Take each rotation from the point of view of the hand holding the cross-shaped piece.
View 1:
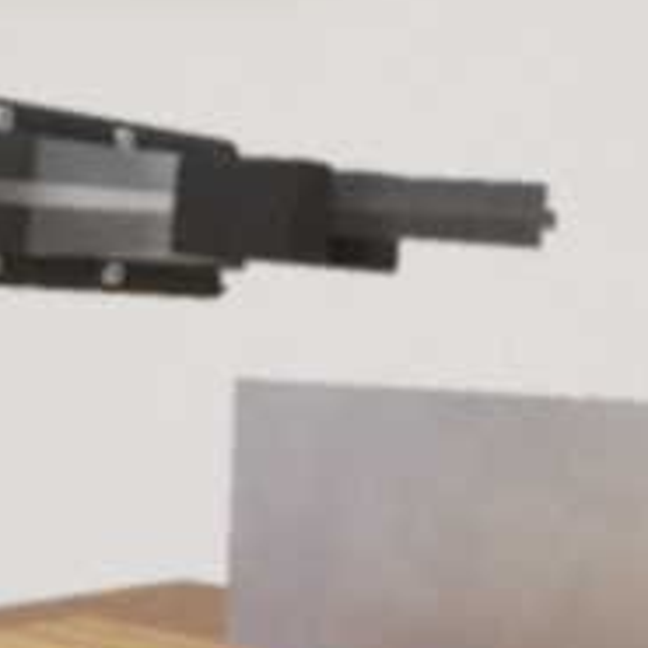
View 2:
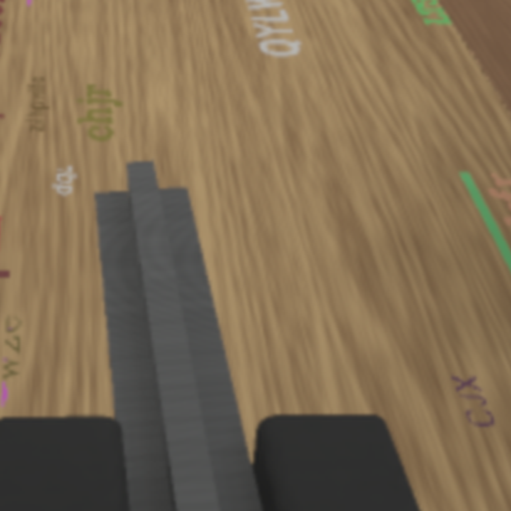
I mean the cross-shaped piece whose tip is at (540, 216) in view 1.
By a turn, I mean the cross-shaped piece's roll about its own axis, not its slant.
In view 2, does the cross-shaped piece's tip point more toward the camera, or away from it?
Away
